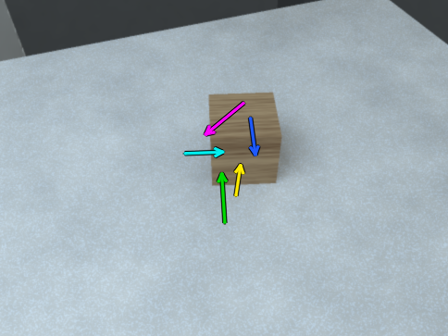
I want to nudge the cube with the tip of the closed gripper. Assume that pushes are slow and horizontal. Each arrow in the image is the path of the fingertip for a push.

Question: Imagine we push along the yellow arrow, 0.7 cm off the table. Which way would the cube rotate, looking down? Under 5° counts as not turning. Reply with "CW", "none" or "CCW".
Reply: none
